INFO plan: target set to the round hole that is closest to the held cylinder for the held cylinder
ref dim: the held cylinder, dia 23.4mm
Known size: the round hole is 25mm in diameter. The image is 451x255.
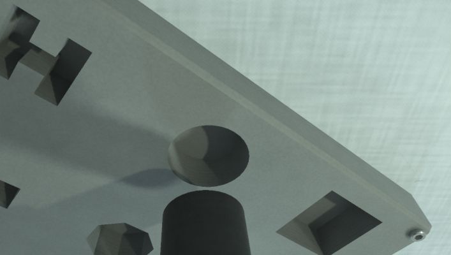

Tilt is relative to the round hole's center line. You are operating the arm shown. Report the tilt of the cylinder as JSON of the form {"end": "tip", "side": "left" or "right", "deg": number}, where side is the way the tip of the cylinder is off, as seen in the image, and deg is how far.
{"end": "tip", "side": "left", "deg": 2}
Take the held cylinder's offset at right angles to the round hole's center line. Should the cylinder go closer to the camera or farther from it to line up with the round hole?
Closer
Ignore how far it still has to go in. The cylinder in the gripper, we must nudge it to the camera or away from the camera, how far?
To the camera, 9.8 mm.
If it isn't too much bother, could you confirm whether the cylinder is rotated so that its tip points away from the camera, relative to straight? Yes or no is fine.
No
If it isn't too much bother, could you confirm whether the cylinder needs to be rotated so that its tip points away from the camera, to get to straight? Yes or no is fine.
Yes
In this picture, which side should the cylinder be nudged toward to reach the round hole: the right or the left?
It should be nudged toward the right.
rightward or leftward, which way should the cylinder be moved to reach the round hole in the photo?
rightward
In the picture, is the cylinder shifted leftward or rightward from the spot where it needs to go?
It's shifted leftward.
